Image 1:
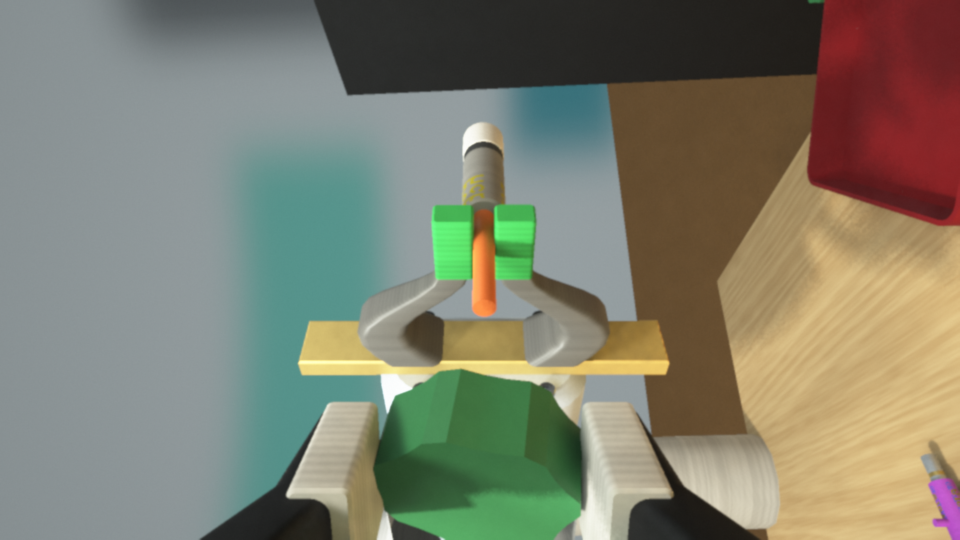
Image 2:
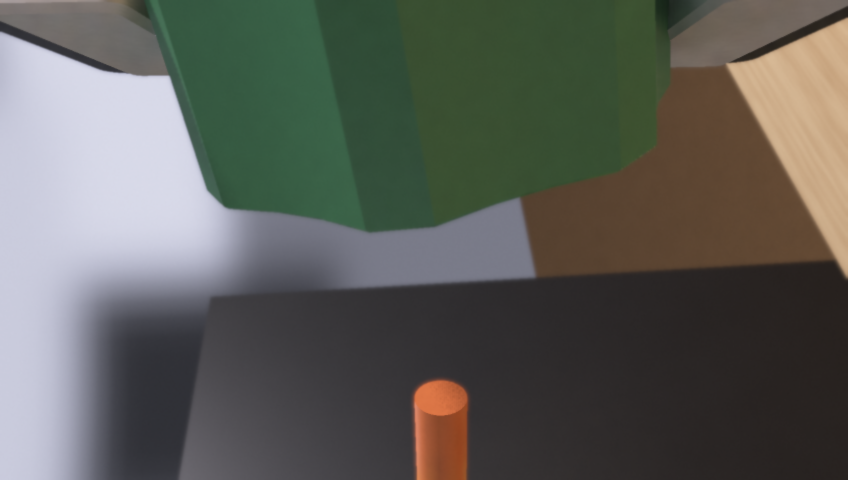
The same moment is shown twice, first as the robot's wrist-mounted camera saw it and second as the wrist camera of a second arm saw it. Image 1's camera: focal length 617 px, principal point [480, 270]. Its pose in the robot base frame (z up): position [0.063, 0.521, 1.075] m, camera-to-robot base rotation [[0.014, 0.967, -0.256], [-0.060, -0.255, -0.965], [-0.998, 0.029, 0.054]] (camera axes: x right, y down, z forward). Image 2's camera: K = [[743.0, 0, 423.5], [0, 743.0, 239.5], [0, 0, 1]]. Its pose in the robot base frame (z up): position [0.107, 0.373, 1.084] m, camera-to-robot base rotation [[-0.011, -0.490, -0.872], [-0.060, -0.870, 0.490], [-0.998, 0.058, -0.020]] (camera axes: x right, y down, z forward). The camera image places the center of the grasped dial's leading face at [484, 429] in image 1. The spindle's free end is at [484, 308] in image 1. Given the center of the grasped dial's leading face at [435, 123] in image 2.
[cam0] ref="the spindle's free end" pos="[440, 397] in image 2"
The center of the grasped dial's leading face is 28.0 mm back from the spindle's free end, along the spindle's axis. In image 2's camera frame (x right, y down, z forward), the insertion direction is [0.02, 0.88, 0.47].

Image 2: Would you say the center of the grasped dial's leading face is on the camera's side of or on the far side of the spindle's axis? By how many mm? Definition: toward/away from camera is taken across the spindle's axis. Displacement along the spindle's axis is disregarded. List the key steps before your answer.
Image 2: leading end at [435, 123], spindle at [440, 397]
Image 1: leading end at [484, 429], spindle at [484, 308]
Let g be the gap along the axis, d the offset away from image 2's camera, and s the offset to the right in image 2
s ≈ -0.1 mm
In image 2 it looks 20.1 mm out along the axis: 0.76 g + 0.65 d = 20.1
In image 1 it looks 21.6 mm out along the axis: 0.72 g - 0.69 d + 0.01 s = 21.6
Solving: g = 28.1 mm, d = -2.0 mm
Final answer: 2.0 mm to the camera's side
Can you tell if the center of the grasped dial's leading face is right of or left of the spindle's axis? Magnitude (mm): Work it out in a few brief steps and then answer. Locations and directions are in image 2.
Leading end at [435, 123], spindle at [440, 397]
Gap along the axis ≈ 28.0 mm
Pushed straight on, it lands at [439, 411]
Its miss has a component of 1.4 px left
Scale that way ≈ 10.64 px/mm
Offset = 1.4 / 10.64 = 0.1 mm
Final answer: 0.1 mm left
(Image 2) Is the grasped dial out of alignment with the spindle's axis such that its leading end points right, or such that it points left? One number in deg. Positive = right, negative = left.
+8
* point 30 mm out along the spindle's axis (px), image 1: [485, 432]
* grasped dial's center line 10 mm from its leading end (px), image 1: [476, 480]
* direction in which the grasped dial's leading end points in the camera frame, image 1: [0.14, -0.67, 0.73]
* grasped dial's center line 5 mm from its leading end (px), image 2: [424, 57]
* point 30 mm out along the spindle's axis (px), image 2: [436, 89]
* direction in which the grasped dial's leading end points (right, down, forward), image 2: [0.16, 0.87, 0.47]
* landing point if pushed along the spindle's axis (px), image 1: [483, 314]
